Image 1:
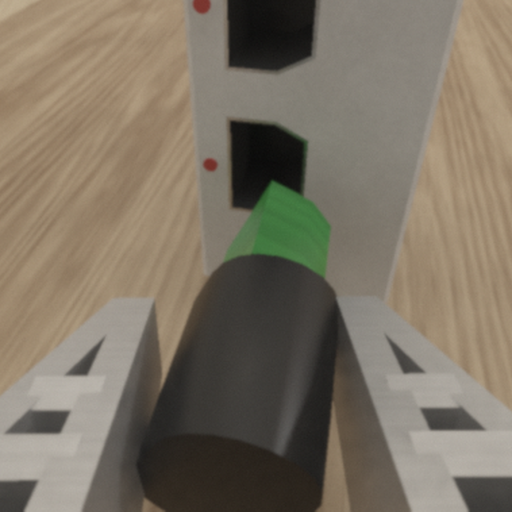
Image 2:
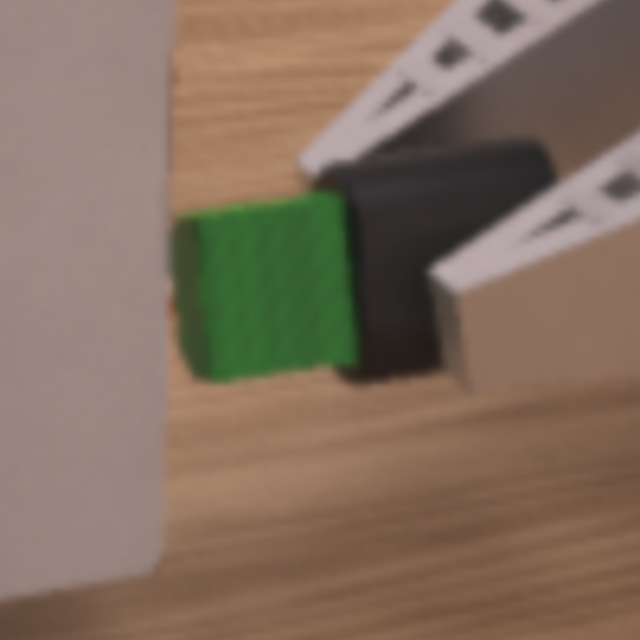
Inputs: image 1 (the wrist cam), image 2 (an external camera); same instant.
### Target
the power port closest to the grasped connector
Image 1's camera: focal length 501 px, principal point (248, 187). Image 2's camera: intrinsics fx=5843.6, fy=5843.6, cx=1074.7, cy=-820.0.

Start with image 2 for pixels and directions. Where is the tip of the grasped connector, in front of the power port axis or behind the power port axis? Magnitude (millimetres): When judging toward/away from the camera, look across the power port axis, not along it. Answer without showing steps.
Behind, 5.4 mm
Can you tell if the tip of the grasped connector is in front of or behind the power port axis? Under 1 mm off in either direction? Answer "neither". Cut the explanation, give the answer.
Behind
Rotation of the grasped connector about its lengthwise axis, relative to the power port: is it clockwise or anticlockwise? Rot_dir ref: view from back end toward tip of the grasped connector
Clockwise
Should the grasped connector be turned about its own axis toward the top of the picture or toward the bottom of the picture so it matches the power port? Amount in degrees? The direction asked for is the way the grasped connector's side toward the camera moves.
Down, 25 degrees
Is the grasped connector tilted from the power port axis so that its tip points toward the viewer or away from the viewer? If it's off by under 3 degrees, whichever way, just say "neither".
neither
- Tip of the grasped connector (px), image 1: (280, 232)
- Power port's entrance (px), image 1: (266, 170)
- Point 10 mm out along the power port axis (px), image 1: (251, 218)
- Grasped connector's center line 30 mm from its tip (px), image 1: (225, 470)
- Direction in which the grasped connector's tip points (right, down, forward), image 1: [0.20, -0.60, 0.78]
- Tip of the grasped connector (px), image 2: (187, 297)
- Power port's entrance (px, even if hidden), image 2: (134, 266)
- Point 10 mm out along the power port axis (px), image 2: (250, 247)
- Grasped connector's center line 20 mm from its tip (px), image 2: (414, 264)
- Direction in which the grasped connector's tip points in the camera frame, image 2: [-0.90, 0.06, -0.43]
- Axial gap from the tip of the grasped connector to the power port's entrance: 5.6 mm
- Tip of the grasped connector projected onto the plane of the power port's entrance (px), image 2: (122, 308)
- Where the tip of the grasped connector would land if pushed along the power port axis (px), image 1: (286, 205)
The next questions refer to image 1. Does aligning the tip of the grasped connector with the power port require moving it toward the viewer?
Yes
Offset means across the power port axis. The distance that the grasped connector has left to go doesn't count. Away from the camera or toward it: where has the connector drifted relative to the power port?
Away from it
